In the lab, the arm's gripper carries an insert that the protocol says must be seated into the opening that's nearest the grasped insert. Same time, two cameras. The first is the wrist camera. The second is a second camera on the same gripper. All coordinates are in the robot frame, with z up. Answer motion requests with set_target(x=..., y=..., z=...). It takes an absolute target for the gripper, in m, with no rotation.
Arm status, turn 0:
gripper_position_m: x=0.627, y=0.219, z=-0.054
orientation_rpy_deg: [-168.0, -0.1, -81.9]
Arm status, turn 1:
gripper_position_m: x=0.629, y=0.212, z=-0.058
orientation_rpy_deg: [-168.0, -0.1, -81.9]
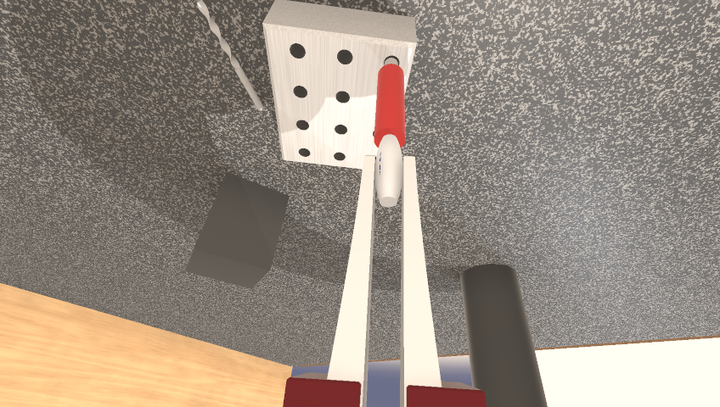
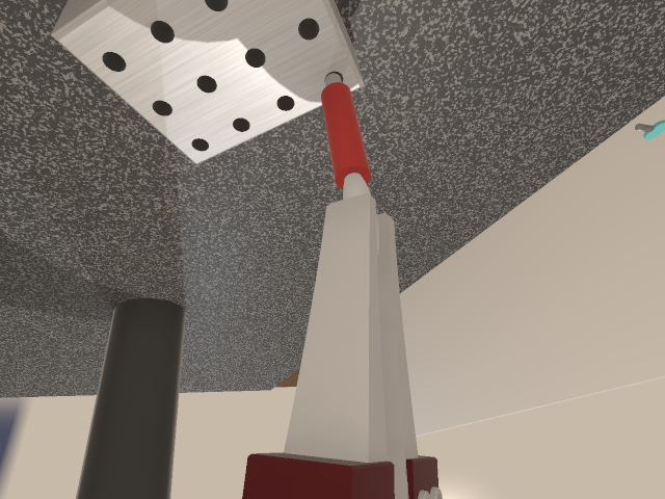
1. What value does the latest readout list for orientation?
[-168.0, -0.1, -81.9]
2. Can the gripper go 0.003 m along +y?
set_target(x=0.629, y=0.215, z=-0.058)
